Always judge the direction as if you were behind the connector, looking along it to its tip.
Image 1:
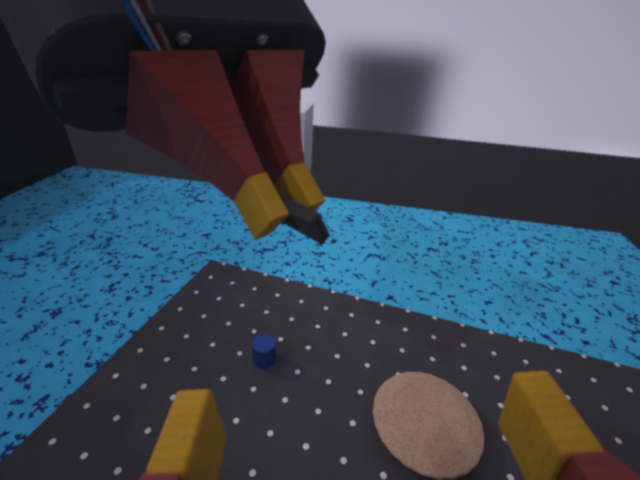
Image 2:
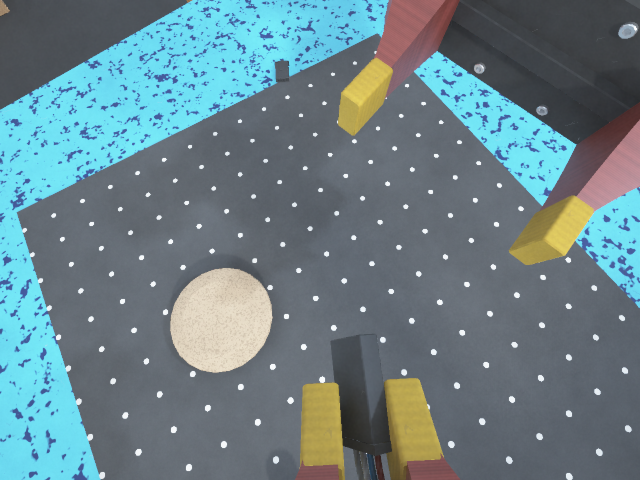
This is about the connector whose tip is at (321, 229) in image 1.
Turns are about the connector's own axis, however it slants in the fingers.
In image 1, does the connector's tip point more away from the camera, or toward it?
Toward
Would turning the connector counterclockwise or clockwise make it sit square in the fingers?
Counterclockwise
